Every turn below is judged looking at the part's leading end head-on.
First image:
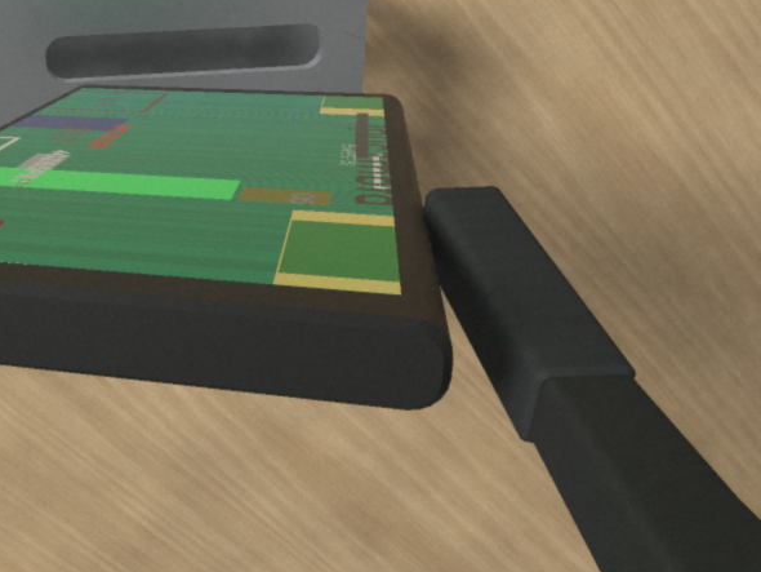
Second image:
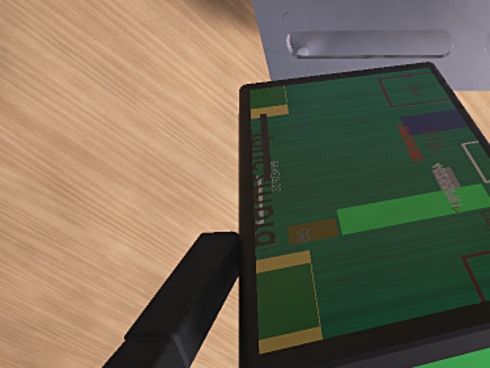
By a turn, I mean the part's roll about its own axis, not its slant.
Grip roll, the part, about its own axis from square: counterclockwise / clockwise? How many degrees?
2° counterclockwise
